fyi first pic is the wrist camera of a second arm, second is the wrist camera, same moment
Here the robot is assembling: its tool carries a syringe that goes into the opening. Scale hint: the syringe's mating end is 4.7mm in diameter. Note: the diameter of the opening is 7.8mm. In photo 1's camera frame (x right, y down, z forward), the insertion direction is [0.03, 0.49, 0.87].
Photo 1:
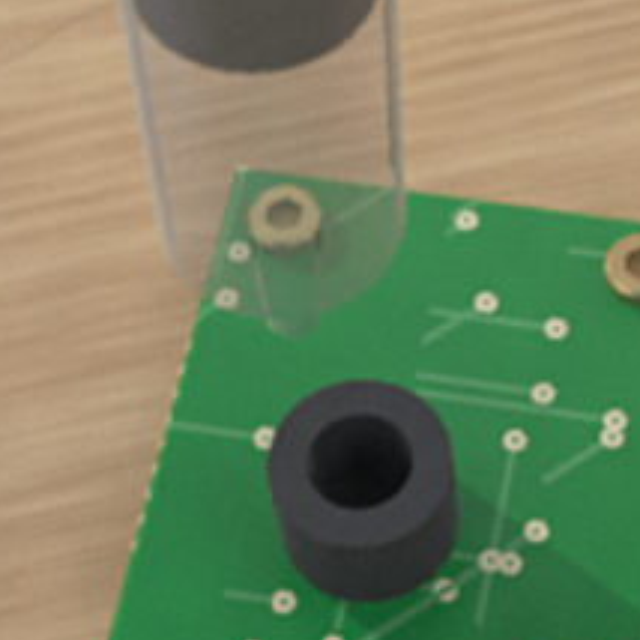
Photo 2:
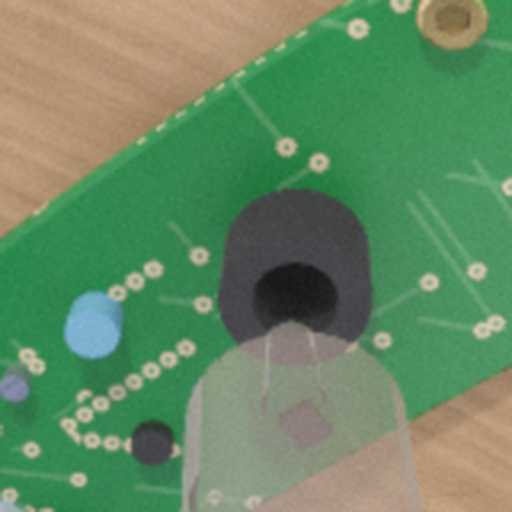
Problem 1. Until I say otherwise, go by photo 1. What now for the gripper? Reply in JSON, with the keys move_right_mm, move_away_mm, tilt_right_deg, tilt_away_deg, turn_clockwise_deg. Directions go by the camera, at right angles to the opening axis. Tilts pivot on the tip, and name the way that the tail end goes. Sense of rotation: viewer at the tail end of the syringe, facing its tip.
{"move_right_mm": 2.6, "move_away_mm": -3.9, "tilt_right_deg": -3, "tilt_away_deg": -1, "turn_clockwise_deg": 0}
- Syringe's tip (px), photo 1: x=293, y=314
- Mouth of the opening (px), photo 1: x=359, y=461
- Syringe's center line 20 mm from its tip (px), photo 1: x=274, y=141
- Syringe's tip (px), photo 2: x=290, y=342
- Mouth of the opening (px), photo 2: x=295, y=301
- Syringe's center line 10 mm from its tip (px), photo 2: x=295, y=411
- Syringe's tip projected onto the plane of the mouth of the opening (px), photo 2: x=293, y=254
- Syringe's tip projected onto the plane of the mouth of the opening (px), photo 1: x=315, y=422
